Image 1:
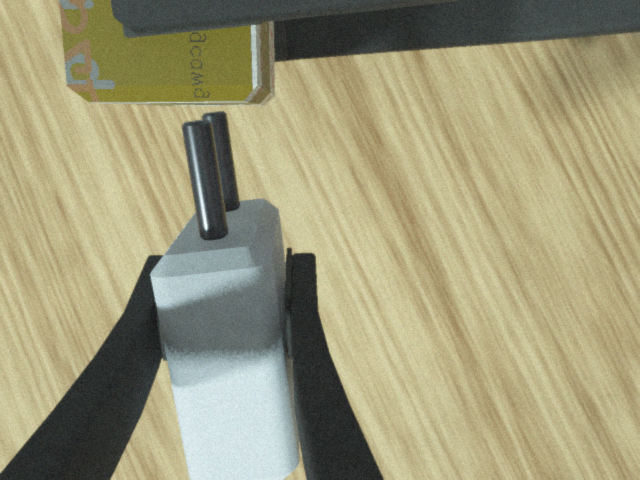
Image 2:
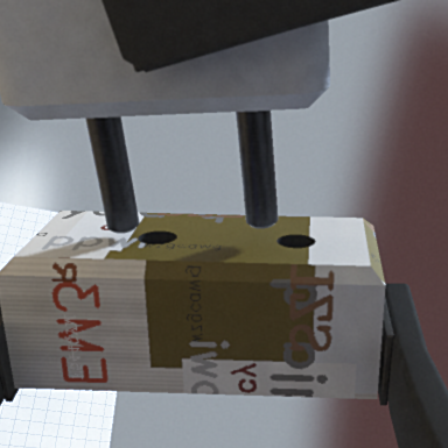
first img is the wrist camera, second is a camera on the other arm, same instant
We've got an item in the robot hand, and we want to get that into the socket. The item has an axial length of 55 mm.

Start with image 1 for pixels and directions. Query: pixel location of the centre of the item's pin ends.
(205, 116)
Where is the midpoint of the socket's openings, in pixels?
(201, 103)
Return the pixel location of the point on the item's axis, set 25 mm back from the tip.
(229, 266)
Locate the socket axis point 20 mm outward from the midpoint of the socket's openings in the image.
(207, 234)
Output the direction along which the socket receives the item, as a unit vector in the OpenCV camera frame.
[-0.01, -0.98, -0.20]
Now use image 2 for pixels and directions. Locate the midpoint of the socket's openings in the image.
(226, 239)
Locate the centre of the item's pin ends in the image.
(192, 225)
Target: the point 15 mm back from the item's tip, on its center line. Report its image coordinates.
(178, 118)
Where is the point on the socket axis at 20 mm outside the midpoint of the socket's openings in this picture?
(223, 90)
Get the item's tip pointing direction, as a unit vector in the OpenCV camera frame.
[0.05, 0.87, 0.50]
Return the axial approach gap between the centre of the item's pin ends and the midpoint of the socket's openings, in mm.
1.8 mm
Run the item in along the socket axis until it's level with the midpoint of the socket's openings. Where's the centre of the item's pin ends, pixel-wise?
(193, 238)
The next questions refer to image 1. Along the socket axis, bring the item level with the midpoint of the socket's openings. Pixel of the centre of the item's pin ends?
(205, 104)
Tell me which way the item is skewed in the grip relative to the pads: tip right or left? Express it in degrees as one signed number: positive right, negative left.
-6
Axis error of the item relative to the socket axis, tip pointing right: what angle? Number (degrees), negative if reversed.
-6
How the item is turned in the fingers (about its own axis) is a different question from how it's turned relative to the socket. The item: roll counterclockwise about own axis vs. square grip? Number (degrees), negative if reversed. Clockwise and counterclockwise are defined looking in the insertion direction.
0
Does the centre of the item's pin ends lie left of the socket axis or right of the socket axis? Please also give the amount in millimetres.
right, 0.5 mm
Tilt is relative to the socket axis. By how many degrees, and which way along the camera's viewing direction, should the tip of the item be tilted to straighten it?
3° away from the camera
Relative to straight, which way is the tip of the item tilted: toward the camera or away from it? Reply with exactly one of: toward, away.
toward
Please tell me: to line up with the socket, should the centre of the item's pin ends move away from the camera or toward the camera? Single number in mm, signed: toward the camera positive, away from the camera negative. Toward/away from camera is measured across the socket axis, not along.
+4.6
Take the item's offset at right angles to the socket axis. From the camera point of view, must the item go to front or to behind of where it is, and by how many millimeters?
To front, 4.6 mm
